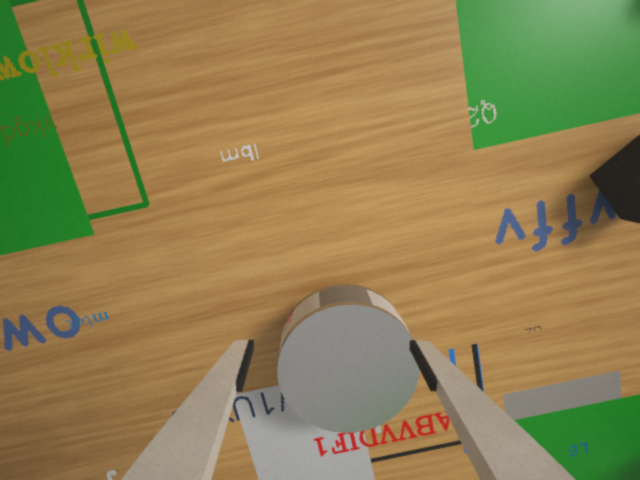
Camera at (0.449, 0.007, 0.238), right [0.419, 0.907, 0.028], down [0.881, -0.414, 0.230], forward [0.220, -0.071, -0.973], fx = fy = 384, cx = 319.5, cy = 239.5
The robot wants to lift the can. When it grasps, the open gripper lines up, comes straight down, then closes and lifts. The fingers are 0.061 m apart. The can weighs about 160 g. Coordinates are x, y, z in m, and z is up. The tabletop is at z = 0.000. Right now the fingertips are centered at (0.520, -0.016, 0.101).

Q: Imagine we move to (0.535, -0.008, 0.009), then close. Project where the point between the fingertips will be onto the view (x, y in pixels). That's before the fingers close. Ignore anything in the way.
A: (345, 287)

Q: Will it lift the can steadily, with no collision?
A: No
